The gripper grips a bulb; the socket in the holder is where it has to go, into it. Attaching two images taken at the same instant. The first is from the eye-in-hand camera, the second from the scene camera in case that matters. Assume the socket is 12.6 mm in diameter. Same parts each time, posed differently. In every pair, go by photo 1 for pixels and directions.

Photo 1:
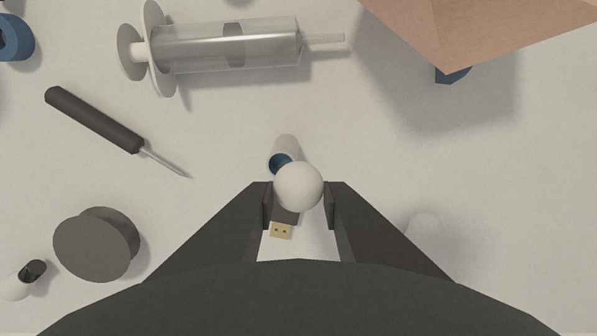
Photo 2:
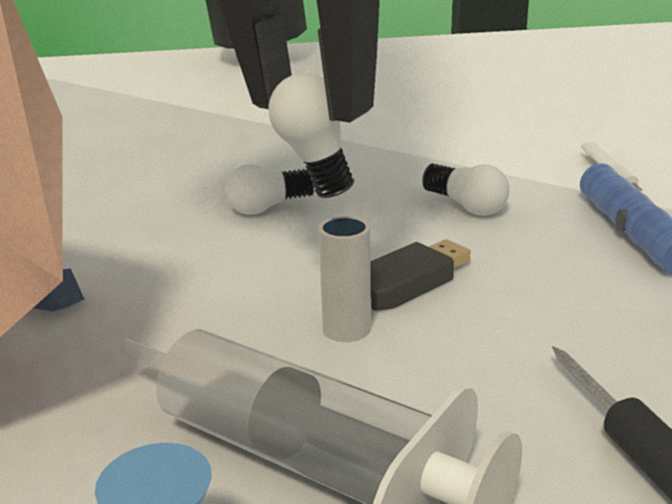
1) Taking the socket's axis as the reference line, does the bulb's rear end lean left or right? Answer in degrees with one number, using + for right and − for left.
11.1
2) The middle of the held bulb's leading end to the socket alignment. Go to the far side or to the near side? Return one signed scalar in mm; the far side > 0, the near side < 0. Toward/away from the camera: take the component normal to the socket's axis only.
-0.8
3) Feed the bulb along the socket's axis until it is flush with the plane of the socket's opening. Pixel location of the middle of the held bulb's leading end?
(289, 168)

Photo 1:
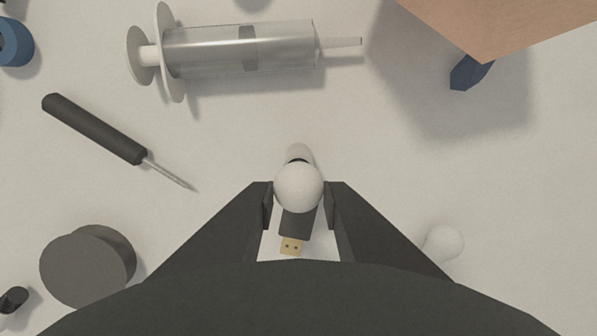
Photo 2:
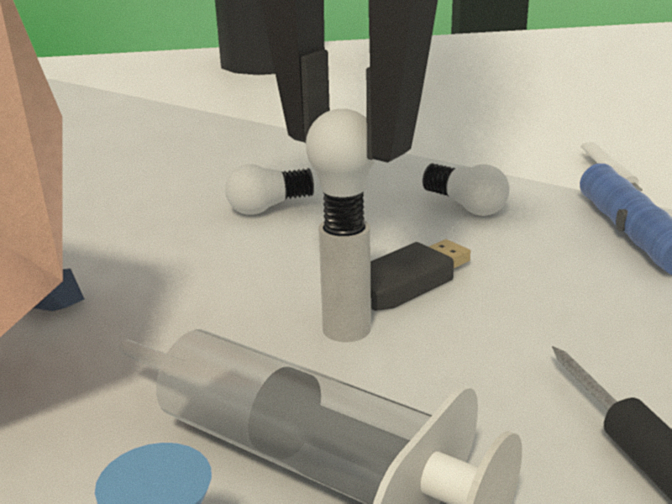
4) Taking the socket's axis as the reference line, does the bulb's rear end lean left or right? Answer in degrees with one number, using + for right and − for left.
0.0
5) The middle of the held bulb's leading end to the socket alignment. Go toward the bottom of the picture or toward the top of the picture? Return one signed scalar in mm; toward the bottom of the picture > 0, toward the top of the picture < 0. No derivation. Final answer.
0.0
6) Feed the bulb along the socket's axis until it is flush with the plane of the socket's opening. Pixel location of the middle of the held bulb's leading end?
(298, 171)

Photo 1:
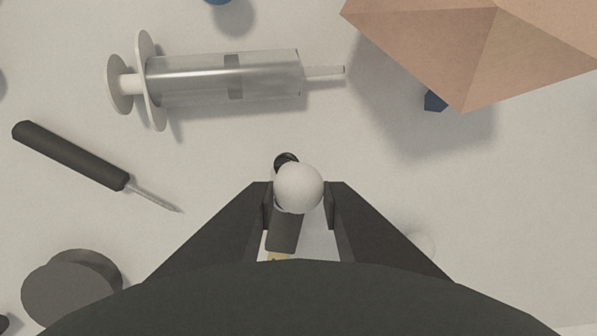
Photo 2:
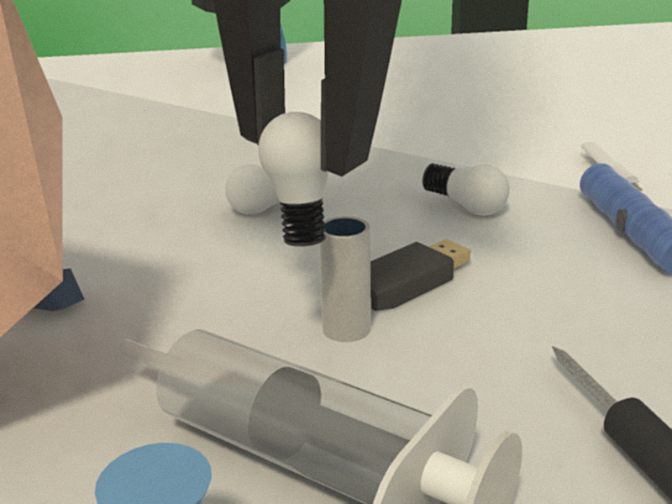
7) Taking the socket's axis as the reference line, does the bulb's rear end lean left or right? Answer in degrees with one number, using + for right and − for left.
6.6
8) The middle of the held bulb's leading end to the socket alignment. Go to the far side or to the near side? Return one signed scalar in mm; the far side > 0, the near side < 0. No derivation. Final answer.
18.7
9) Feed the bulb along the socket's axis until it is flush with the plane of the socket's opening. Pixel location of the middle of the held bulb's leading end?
(285, 161)

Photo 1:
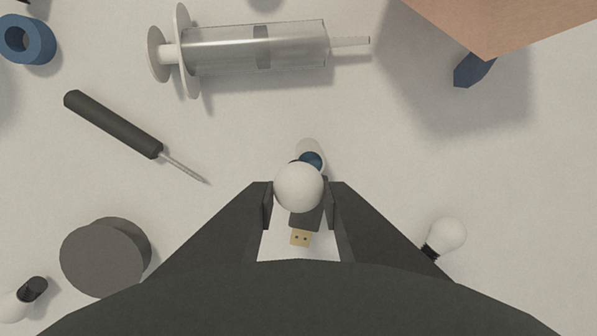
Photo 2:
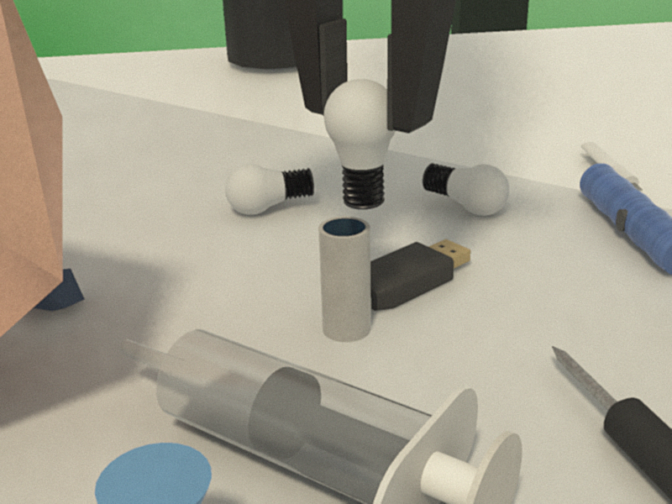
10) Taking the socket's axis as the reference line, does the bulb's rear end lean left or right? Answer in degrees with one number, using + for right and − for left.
1.3
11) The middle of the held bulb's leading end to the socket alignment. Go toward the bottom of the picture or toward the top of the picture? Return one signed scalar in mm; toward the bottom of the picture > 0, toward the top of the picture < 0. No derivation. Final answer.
-1.4
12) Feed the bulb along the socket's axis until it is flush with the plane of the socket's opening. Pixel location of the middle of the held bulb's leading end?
(297, 166)

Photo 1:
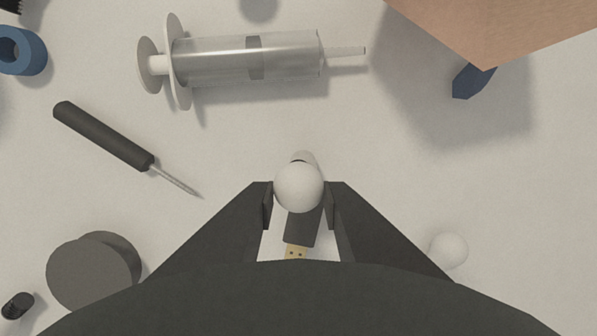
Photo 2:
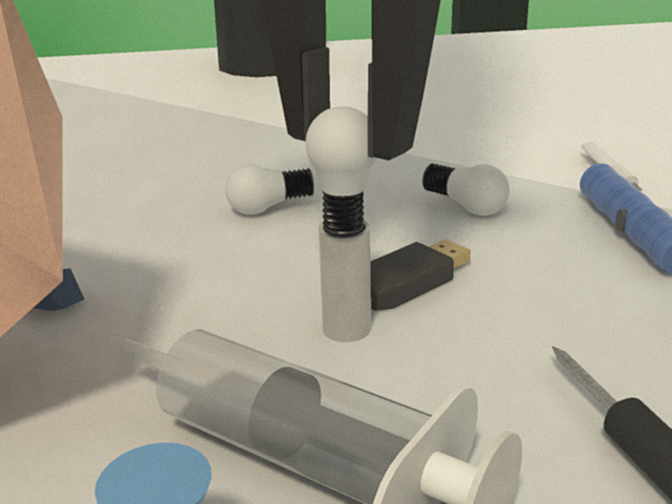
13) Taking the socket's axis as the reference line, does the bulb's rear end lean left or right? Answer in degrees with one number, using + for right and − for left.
0.5
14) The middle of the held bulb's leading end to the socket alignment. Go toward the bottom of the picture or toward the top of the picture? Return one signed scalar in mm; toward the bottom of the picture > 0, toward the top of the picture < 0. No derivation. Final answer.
3.3
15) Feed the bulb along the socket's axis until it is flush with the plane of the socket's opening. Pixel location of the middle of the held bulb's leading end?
(298, 170)
